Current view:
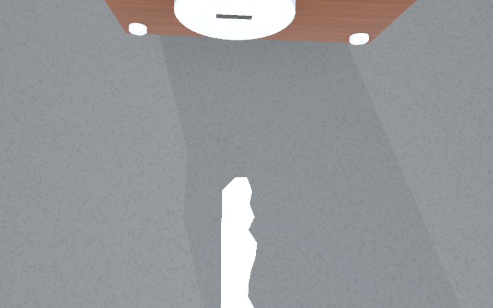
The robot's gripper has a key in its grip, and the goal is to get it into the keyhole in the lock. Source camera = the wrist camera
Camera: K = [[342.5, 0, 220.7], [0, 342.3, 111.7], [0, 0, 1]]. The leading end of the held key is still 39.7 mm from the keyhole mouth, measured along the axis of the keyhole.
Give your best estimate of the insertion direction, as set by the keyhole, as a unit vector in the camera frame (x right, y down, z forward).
[0.05, -0.98, 0.19]
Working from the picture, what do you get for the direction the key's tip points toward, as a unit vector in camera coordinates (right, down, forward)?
[0.01, -0.98, 0.19]
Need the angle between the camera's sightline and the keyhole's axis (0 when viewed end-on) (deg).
64
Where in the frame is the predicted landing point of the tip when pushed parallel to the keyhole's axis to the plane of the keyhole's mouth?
(246, 14)
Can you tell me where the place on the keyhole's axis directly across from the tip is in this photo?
(227, 176)
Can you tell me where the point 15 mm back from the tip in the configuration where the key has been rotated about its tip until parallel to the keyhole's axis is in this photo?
(238, 247)
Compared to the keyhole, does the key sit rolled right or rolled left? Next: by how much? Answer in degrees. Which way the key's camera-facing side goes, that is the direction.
0°
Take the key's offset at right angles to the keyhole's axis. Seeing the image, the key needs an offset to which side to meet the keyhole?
The left
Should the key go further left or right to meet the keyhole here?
left
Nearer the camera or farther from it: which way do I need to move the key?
Farther from it.
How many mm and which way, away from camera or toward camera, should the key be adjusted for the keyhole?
1 mm away from the camera.
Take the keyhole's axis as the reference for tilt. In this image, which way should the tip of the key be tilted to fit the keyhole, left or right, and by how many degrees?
Right, 2 degrees
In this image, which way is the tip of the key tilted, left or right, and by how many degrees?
Left, 2 degrees
